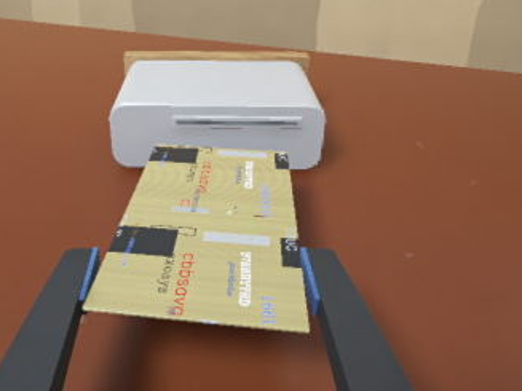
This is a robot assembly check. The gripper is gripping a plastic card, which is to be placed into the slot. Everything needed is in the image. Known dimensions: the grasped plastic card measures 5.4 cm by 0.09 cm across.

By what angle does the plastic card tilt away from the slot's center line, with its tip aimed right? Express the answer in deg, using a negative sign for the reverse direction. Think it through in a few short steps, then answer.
Tip at (220, 148)
50 mm back along its center line: (208, 225)
If it were straight, that would be at (223, 232)
The difference has a component of 14.9 px left
At about 3.23 px/mm, that's 14.9 / 3.23 = 4.6 mm
Its tail end leans asin(4.6 / 50) = 5° that way, so its tip points right
Final answer: 5
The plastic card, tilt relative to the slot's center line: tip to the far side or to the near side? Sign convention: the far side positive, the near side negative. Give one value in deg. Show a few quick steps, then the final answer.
If it were straight, the plastic card would be seen about 31° from end-on
It's seen about 28° from end-on
Its tail end leans 31 - 28 = 3° to the near side, so its tip points to the far side
Final answer: 3
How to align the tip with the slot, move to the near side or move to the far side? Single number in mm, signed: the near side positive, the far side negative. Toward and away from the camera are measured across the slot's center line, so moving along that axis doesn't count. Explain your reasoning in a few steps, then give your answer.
Tip at (220, 148), slot at (236, 123)
Gap along the axis ≈ 23.0 mm
Pushed straight in, it lands at (219, 122)
Its miss has a component of 1.7 px to the near side
Scale that way ≈ 1.94 px/mm
Offset = 1.7 / 1.94 = 0.9 mm
Final answer: -0.9
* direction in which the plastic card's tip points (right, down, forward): [0.12, -0.37, 0.92]
